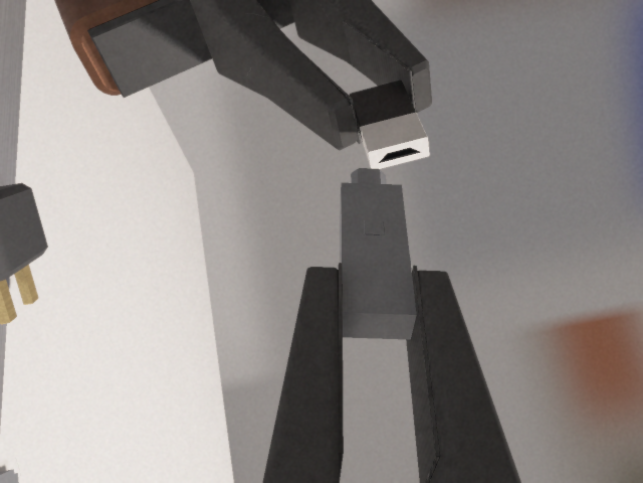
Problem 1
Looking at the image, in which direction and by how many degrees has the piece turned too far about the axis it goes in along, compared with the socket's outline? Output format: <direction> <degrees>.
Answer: clockwise 14

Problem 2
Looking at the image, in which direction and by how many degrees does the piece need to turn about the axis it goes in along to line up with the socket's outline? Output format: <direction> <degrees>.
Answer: counterclockwise 14

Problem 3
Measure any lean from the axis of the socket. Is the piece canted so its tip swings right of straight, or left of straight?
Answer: Right

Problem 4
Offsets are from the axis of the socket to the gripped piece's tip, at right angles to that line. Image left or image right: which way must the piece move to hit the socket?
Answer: Image right
